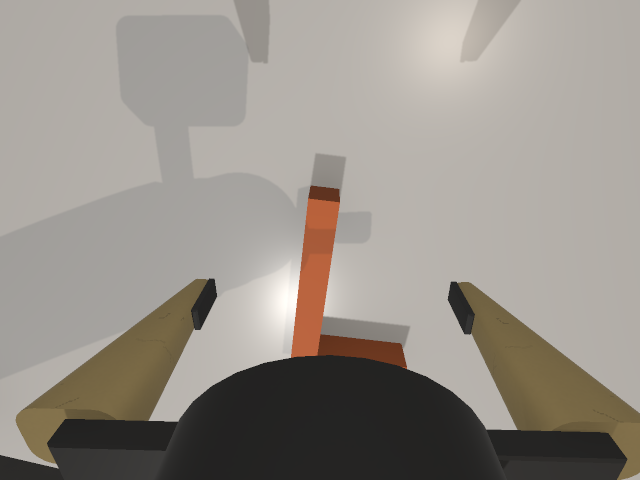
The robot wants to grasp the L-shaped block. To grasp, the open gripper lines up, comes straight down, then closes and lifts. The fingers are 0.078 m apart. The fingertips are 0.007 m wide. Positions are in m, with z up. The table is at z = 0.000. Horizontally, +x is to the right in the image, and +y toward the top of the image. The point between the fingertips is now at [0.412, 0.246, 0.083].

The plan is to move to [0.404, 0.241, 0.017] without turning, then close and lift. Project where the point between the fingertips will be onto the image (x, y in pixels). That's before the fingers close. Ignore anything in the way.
[315, 223]

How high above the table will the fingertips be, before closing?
0.017 m

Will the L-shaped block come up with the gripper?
Yes.
